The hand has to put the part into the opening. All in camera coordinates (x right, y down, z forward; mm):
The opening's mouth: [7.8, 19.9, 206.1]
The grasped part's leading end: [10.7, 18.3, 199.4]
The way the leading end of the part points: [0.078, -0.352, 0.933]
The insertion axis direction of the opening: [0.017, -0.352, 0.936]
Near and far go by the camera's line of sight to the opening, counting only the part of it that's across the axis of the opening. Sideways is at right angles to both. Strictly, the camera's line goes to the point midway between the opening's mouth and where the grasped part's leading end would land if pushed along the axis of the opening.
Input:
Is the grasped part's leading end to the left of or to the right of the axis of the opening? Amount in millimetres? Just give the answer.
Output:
3.2 mm right
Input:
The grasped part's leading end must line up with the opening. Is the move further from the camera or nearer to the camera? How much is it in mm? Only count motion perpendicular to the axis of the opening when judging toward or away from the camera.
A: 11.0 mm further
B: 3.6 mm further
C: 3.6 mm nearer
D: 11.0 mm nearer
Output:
B
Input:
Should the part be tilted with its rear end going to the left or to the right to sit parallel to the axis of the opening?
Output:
right
